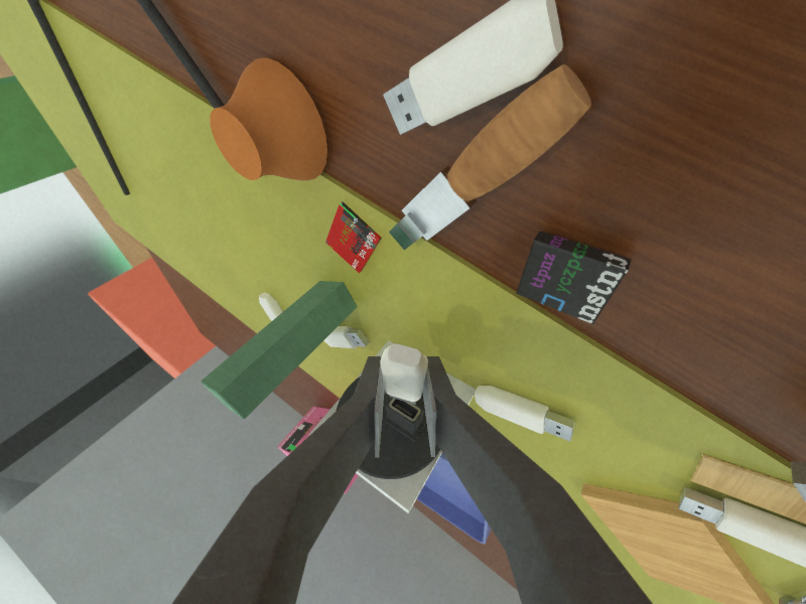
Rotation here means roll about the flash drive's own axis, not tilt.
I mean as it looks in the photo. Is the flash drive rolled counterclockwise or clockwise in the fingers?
clockwise
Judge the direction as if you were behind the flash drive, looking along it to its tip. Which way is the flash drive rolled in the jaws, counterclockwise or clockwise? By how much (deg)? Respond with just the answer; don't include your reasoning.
clockwise, 17 degrees
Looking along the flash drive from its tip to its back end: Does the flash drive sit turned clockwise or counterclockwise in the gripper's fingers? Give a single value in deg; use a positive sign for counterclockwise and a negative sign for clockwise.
17
